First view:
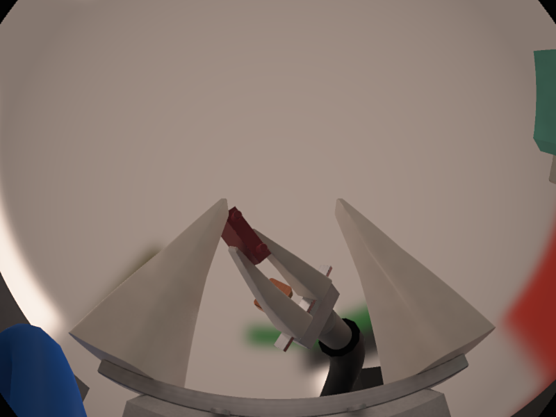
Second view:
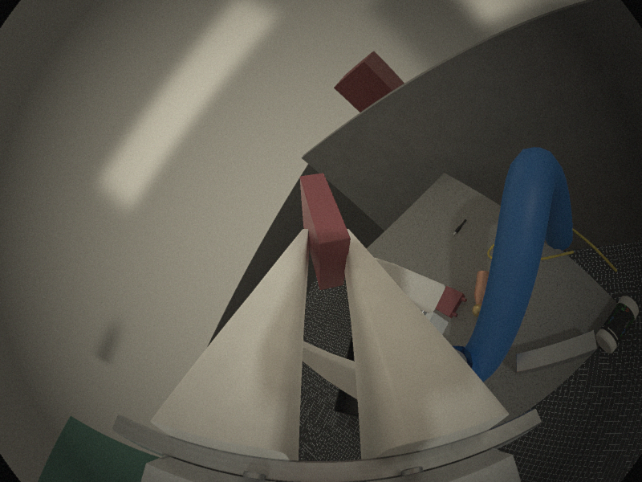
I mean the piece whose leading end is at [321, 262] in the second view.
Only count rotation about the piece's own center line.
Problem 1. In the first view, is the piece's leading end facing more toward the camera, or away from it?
Toward

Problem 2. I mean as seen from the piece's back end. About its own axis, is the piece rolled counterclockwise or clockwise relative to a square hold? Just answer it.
Counterclockwise

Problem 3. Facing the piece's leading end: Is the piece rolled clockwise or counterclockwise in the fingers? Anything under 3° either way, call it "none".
Clockwise

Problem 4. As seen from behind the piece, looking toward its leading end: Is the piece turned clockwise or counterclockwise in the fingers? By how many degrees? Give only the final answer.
Counterclockwise, 13°
